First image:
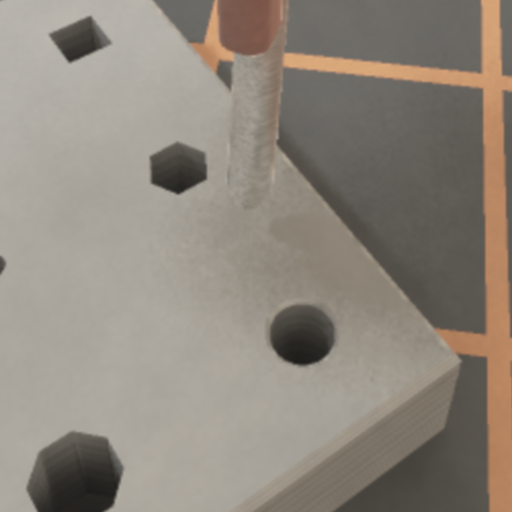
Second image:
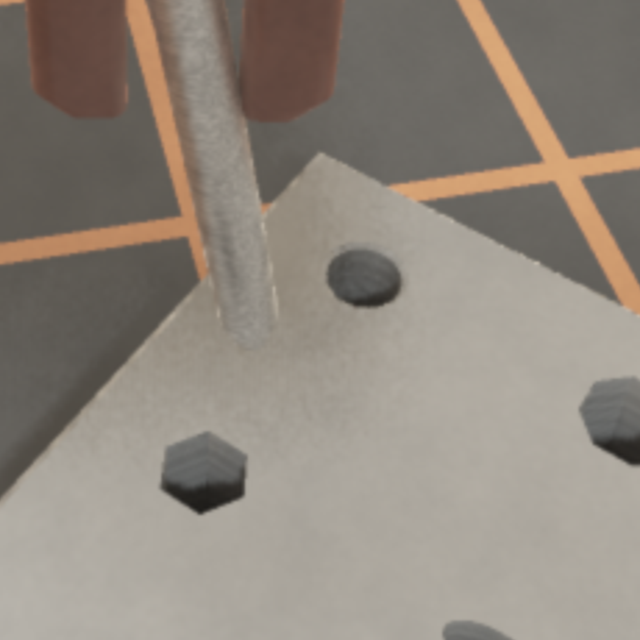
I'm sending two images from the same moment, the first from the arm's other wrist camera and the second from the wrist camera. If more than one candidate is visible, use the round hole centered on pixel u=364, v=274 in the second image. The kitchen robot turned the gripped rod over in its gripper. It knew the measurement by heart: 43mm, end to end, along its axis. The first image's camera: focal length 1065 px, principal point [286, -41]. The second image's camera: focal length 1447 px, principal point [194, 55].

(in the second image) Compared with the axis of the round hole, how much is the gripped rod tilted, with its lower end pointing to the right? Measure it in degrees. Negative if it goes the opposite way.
+9
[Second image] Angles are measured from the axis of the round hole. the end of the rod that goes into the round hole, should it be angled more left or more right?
left
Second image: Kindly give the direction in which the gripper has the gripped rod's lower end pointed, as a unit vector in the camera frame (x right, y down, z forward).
[0.15, 0.73, 0.67]
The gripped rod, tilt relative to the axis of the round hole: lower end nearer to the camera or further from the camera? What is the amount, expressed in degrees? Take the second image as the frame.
Further, 2°
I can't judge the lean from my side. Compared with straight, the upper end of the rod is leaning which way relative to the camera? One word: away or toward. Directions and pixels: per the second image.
toward
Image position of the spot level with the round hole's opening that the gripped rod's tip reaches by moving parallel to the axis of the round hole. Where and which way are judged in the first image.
[248, 221]
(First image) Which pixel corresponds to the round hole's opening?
[302, 331]
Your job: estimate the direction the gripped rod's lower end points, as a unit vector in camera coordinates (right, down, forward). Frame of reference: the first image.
[-0.07, 0.84, 0.54]
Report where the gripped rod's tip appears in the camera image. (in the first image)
[248, 200]
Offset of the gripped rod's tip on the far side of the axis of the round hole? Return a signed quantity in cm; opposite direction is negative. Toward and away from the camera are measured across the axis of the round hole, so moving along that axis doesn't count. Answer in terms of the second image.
-1.0
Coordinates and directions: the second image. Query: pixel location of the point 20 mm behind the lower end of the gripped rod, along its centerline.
[215, 145]
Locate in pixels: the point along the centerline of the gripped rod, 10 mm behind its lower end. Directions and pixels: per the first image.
[254, 121]
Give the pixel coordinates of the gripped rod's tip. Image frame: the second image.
[252, 336]
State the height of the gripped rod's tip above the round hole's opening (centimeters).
0.3 cm
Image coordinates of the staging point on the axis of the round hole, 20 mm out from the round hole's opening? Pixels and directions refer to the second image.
[392, 89]
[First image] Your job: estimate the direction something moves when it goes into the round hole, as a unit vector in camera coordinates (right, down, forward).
[-0.02, 0.74, 0.67]
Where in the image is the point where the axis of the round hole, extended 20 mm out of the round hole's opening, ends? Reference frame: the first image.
[310, 199]
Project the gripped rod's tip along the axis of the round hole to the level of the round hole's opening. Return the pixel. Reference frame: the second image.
[250, 364]
